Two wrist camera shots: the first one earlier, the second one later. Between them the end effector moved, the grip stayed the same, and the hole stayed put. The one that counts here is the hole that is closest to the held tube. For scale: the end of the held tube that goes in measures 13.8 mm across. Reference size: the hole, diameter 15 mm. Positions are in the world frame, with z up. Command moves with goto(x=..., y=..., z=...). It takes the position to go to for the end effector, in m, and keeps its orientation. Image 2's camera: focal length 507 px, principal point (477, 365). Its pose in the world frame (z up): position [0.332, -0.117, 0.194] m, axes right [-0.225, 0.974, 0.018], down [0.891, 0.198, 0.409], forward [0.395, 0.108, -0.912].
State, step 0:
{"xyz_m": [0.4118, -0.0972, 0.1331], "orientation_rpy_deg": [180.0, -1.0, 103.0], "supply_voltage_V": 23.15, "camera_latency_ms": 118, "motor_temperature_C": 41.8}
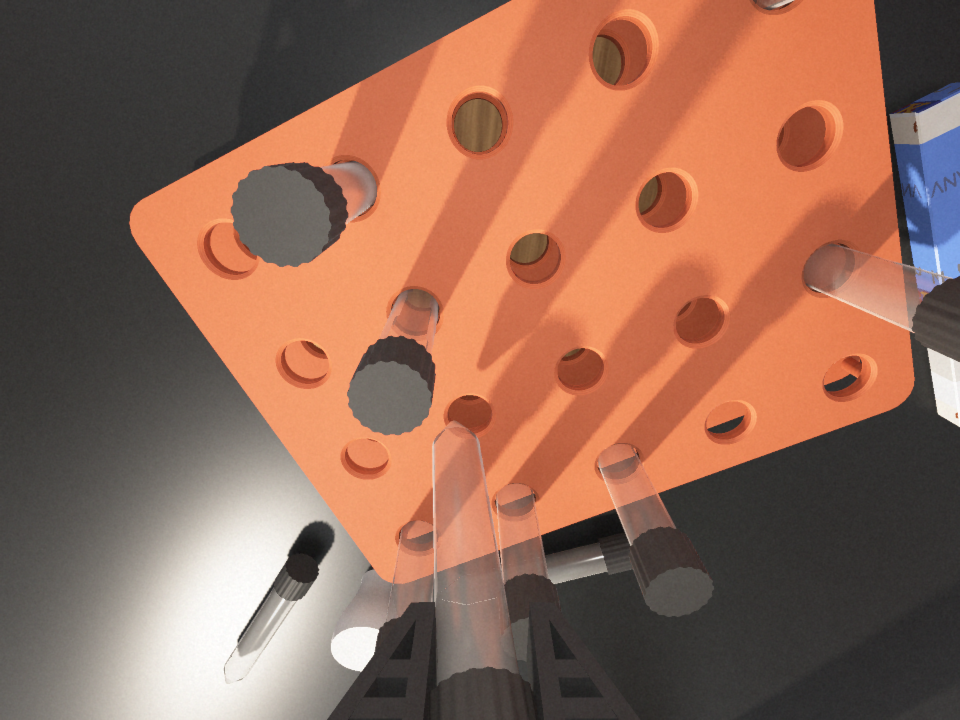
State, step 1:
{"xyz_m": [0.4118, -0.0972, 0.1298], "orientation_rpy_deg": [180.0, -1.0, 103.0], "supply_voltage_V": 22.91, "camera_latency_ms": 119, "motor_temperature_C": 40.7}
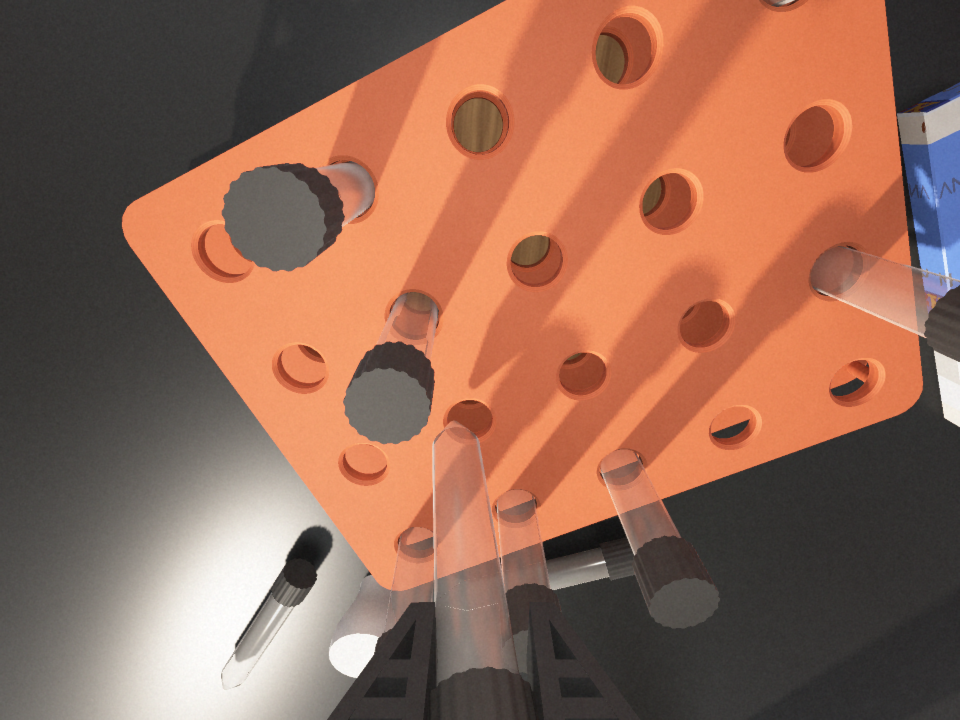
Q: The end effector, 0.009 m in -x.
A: goto(x=0.4028, y=-0.0972, z=0.1298)
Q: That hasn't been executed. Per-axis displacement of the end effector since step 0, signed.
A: [0.0000, 0.0000, -0.0033]
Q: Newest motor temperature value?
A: 40.7 C
